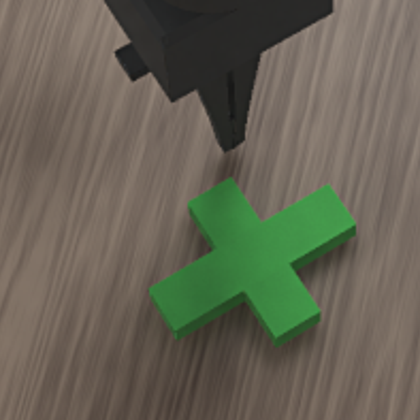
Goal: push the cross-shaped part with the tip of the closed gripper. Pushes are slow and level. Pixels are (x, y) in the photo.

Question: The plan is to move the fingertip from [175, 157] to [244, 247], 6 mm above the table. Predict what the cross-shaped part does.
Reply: It slides along with almost no turn.
